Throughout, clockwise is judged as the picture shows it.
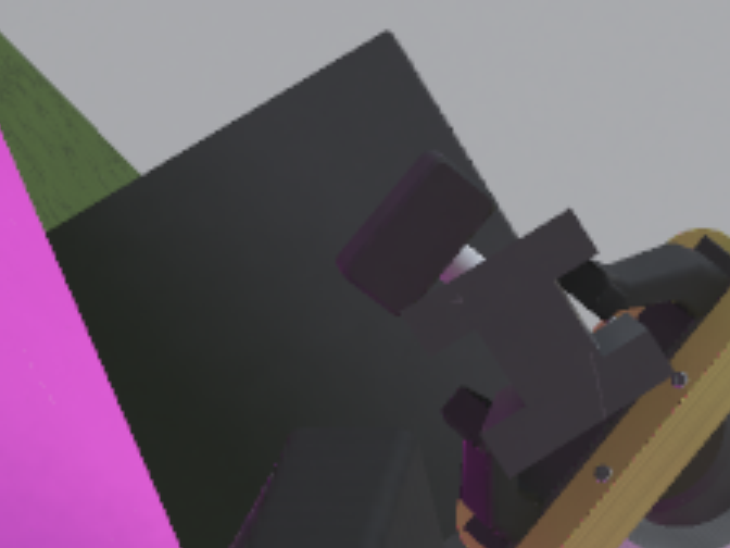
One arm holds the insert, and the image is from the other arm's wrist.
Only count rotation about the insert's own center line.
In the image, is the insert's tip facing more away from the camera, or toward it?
Toward
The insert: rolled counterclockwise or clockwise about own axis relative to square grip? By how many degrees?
Clockwise, 18°
